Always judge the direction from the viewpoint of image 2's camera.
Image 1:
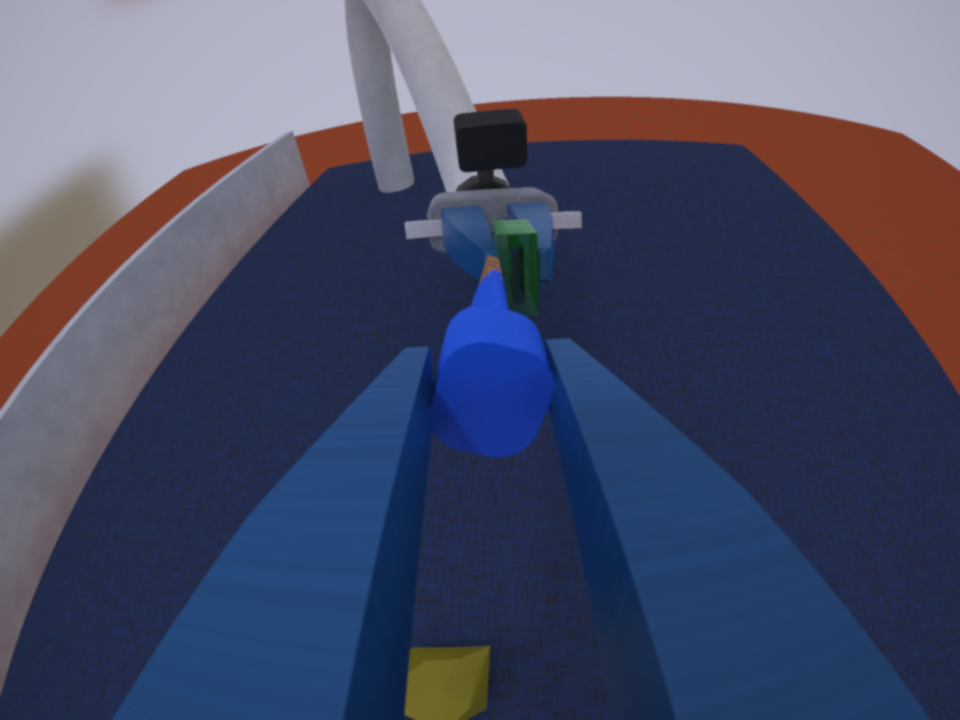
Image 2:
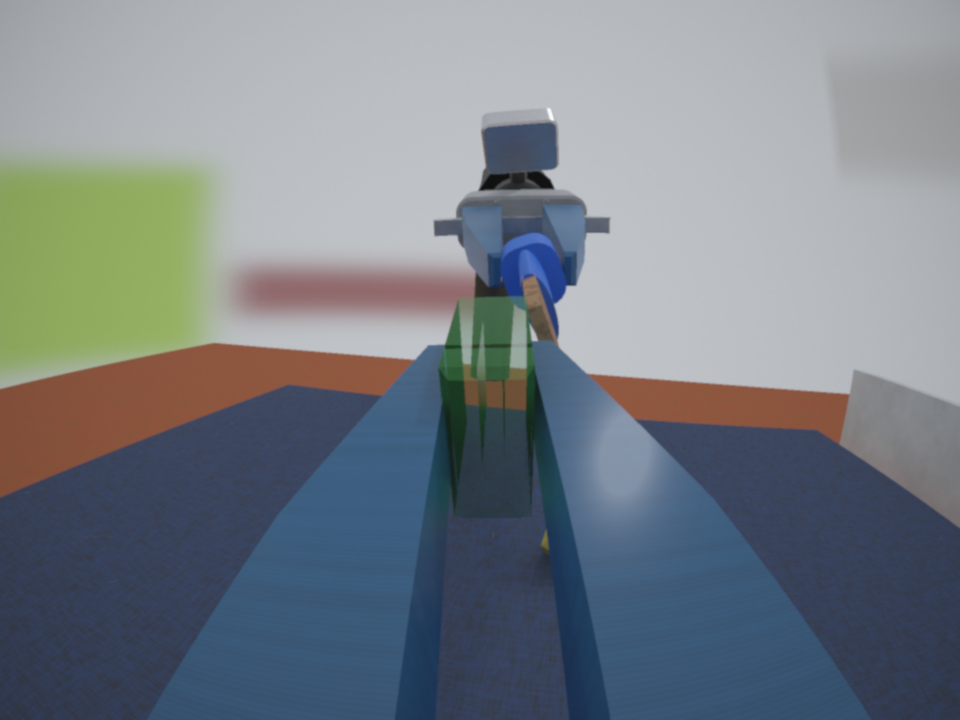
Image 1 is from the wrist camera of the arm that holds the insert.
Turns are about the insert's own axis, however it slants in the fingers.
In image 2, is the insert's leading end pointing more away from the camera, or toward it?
Toward

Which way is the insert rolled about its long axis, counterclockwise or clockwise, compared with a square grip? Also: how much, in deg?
Counterclockwise, 19 degrees

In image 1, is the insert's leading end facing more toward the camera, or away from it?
Away
